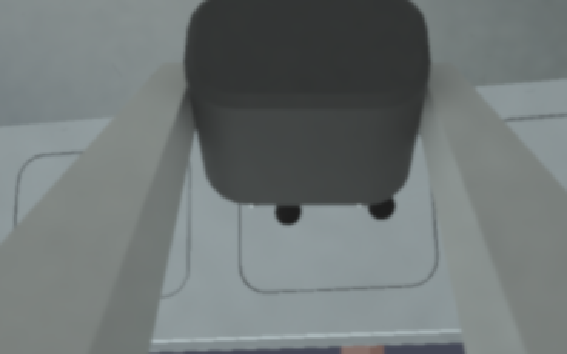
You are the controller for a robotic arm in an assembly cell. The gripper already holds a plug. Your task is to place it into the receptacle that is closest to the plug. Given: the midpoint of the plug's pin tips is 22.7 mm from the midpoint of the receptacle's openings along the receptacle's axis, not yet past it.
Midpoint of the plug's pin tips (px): (307, 197)
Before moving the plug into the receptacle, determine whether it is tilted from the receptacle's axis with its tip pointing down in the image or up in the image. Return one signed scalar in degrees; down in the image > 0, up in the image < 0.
18
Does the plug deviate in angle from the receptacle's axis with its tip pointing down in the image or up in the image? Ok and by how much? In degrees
Down, 18°
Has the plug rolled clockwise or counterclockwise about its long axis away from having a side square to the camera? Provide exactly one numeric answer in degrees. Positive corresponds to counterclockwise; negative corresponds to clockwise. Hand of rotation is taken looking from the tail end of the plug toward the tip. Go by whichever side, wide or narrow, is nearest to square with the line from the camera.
0
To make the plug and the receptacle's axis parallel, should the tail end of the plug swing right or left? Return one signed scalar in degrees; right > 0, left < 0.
-10
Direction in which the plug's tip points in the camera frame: [0.00, 0.57, 0.82]
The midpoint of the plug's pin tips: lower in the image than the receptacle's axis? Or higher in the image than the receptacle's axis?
Lower
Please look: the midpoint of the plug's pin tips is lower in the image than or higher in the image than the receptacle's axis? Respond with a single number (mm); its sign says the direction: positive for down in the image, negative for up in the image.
2
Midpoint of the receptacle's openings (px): (334, 208)
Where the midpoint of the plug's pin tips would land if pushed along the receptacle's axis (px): (328, 216)
